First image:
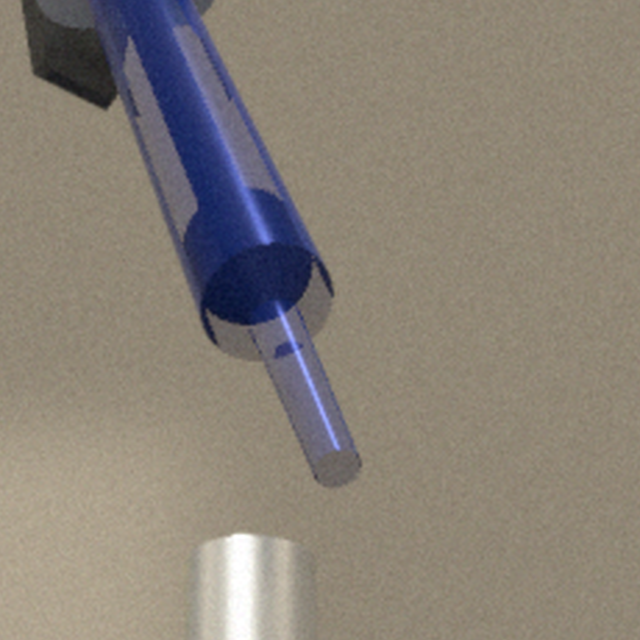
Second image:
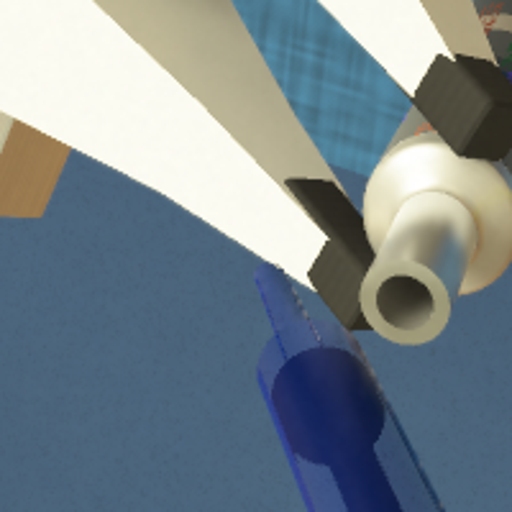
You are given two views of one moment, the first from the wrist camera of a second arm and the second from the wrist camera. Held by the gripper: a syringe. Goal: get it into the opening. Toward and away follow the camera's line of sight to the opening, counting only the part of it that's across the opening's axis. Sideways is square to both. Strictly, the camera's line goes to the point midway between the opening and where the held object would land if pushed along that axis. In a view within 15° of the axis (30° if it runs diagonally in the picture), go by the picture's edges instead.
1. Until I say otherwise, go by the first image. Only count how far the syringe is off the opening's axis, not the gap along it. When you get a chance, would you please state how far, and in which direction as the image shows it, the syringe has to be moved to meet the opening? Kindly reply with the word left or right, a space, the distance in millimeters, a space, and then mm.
left 7 mm

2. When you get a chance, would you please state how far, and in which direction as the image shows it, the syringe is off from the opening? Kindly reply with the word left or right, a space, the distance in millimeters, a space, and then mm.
right 7 mm

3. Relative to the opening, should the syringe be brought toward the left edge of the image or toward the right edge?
It should be brought toward the left edge.

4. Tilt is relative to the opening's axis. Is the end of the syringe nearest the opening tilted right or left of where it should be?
right

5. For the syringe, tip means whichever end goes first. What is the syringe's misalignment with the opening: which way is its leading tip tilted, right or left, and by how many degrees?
Right, 13 degrees

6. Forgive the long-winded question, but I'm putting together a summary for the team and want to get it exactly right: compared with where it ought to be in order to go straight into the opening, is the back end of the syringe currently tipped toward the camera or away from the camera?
Away

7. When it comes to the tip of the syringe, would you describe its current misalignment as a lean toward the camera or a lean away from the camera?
Toward

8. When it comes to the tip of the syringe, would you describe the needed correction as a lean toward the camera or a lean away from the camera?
Away

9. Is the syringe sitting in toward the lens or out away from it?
in

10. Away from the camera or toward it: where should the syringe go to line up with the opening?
Away from it
